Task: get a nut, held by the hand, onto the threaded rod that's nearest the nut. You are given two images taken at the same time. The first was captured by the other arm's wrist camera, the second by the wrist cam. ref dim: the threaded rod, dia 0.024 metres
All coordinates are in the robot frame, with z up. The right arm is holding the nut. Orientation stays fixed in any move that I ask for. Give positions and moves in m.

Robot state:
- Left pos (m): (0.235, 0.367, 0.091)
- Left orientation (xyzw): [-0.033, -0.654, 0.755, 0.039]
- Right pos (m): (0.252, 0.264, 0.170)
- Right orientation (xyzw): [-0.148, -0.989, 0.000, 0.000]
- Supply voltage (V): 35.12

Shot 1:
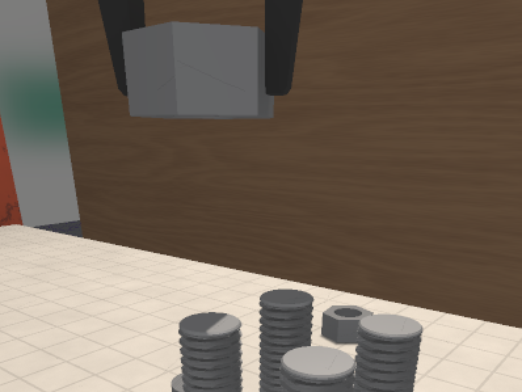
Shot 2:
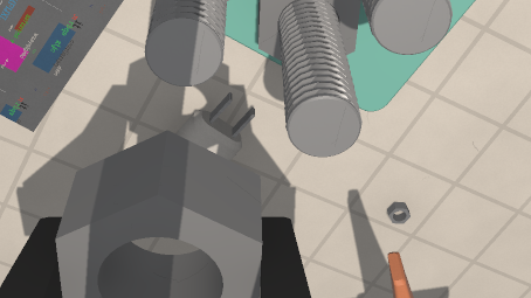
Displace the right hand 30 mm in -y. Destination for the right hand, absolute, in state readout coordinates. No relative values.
(0.252, 0.234, 0.170)

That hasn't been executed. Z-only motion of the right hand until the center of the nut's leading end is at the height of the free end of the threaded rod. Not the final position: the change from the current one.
(0.000, 0.000, -0.067)
